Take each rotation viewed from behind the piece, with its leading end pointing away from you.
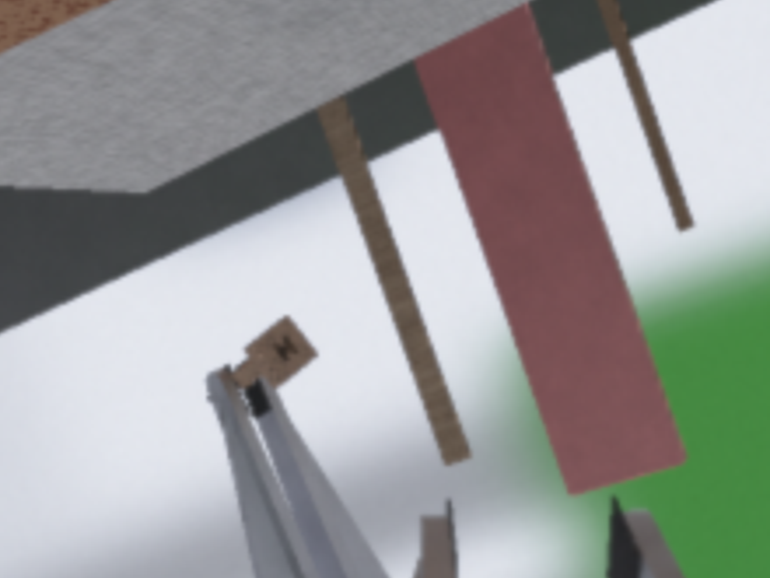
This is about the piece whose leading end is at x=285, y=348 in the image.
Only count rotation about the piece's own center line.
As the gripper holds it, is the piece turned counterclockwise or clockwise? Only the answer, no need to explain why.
clockwise

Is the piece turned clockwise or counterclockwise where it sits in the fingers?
clockwise
